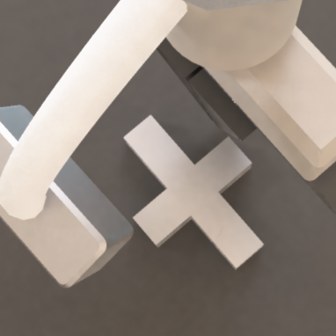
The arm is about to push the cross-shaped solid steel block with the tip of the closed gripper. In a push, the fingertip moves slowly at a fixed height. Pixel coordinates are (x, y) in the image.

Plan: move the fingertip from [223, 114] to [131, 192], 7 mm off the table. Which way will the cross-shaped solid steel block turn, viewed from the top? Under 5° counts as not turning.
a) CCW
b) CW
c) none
a
